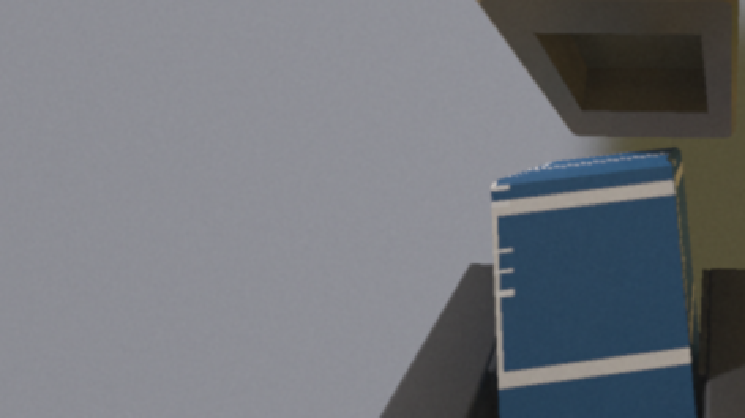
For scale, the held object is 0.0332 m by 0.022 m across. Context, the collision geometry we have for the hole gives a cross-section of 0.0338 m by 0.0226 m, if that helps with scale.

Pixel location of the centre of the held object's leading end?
[601, 160]
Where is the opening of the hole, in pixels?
[633, 78]
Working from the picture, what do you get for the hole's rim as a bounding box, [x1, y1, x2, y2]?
[533, 32, 708, 112]
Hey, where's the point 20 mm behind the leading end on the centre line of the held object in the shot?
[612, 307]
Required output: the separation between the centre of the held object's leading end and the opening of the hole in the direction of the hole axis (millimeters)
12.8
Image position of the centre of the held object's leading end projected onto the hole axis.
[625, 160]
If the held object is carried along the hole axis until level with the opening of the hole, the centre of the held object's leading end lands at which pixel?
[610, 77]
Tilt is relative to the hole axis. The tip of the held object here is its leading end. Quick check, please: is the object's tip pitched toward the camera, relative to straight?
Yes
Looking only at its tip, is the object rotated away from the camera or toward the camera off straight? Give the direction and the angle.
Toward the camera, 16°
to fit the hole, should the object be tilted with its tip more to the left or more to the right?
right
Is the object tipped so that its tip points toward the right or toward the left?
Its tip points toward the left.
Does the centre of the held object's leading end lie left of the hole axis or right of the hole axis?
Left
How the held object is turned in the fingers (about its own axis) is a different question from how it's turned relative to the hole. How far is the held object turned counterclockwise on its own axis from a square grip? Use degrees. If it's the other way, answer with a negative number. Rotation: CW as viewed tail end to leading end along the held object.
-1
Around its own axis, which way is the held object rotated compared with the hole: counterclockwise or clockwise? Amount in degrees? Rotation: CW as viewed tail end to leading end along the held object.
1° clockwise
